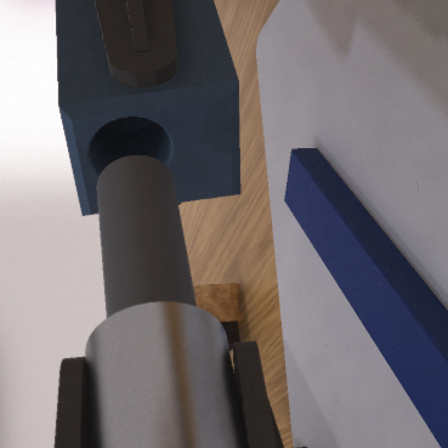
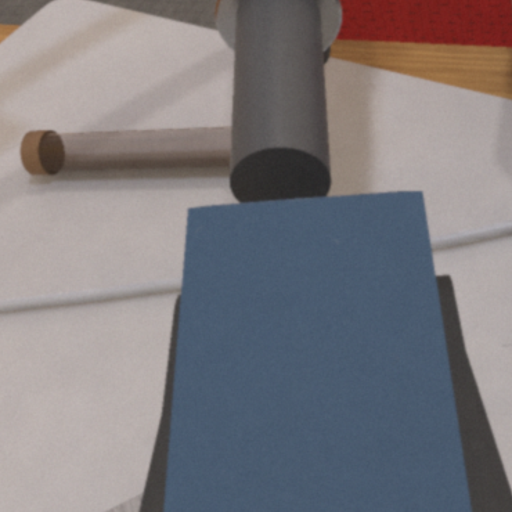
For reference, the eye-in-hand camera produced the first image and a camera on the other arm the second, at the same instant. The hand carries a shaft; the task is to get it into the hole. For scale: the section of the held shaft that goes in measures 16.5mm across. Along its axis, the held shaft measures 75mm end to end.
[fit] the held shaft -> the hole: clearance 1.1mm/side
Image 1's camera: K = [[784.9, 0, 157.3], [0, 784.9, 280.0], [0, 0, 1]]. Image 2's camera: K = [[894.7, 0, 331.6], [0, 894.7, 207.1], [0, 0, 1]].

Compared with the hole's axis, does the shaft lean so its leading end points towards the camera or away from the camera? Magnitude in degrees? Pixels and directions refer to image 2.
0 degrees
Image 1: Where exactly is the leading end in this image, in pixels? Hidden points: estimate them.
(135, 186)
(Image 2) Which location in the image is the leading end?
(280, 183)
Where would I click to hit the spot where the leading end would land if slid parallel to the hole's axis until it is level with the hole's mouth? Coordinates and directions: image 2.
(281, 252)
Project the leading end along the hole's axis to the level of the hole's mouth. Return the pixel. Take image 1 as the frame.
(130, 145)
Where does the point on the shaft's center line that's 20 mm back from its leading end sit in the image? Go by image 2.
(279, 100)
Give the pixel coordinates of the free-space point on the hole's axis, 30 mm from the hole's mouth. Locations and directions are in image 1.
(142, 244)
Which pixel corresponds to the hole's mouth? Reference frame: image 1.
(130, 152)
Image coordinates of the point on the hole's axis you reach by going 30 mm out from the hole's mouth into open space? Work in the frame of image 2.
(290, 115)
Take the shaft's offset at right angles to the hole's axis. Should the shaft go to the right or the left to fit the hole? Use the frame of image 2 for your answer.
It should go to the right.
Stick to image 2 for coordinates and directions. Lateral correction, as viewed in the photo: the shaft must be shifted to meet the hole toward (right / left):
Right
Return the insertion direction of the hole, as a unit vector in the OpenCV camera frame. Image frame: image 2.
[0.05, 0.75, -0.66]
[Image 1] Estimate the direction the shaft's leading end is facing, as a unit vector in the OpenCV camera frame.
[-0.10, -0.72, 0.68]
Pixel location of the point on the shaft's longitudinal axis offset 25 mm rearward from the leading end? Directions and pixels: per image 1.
(146, 270)
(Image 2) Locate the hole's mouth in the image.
(293, 250)
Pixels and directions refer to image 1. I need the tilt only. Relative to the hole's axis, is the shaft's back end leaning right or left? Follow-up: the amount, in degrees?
0 degrees
